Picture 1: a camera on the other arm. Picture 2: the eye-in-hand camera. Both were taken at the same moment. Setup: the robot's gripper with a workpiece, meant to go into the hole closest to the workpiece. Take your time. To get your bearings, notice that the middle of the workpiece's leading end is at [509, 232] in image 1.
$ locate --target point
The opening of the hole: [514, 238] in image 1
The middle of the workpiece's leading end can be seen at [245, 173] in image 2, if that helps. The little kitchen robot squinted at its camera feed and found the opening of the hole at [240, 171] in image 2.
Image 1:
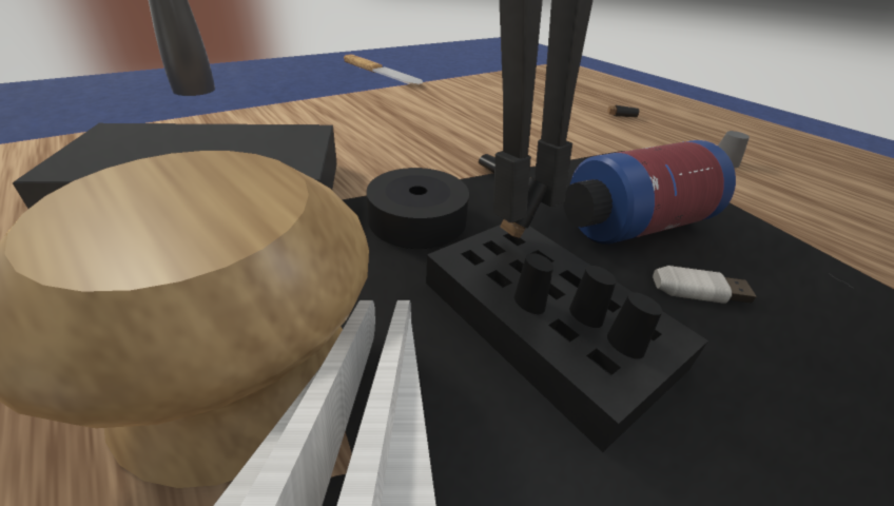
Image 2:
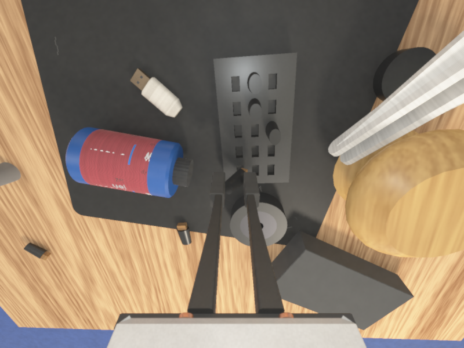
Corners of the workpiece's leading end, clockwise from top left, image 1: [500, 227], [506, 228], [519, 237], [513, 236]
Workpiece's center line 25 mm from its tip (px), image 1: [535, 185]
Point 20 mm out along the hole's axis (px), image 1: [521, 203]
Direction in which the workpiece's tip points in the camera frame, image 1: [-0.43, 0.86, 0.27]
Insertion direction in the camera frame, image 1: [-0.05, 0.80, 0.60]
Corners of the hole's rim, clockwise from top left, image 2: [236, 165], [243, 165], [243, 176], [237, 176]
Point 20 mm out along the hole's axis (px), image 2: [239, 181]
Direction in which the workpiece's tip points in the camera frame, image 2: [0.53, -0.41, 0.74]
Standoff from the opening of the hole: 5.3 mm
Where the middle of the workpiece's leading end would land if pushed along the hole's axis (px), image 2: [244, 170]
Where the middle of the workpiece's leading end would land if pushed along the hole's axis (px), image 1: [508, 241]
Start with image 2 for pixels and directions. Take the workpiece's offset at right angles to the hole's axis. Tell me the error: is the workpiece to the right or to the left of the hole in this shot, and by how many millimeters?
To the right, 4.2 millimeters
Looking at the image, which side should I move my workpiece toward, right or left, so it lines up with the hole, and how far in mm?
Left, 4.2 mm
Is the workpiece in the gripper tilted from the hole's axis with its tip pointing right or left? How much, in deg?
Right, 29°
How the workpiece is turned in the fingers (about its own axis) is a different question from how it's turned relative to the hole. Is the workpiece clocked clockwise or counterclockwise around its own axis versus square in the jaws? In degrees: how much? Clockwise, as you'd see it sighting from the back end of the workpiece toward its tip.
Counterclockwise, 1°
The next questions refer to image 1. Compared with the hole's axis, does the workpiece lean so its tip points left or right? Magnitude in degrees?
Left, 18°
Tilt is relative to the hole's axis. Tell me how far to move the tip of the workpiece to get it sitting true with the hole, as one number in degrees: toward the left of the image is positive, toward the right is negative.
-18°
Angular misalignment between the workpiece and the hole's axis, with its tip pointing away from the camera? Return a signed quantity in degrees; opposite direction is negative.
-23
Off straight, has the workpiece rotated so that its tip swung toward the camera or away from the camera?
Toward the camera
